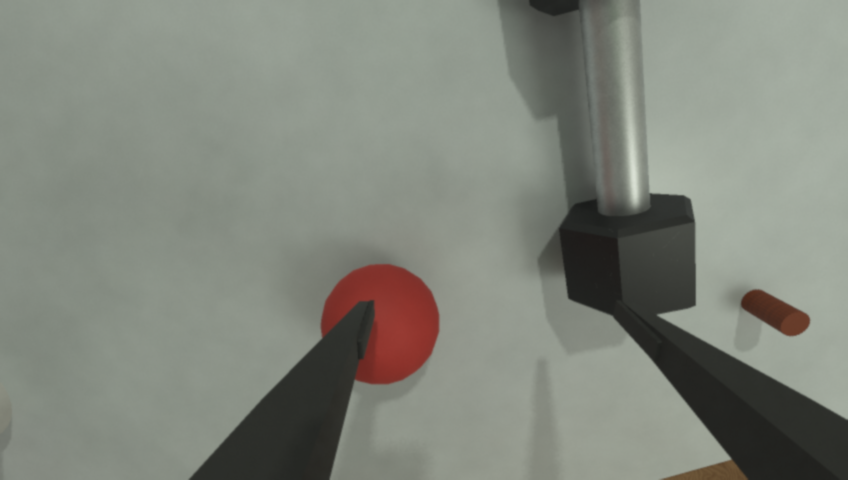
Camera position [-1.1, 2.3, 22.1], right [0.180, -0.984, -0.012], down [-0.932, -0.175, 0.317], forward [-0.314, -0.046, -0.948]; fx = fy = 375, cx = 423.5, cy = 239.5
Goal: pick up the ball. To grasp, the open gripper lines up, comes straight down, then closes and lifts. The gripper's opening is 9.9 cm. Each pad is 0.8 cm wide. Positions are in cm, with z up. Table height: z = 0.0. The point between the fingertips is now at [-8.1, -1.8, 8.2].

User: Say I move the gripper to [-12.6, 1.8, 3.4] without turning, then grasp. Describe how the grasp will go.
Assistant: It's held firmly, and lifts cleanly.

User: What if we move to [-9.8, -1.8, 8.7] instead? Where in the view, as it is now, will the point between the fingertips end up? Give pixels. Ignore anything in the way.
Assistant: [485, 349]

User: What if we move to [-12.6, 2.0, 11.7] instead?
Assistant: [379, 447]
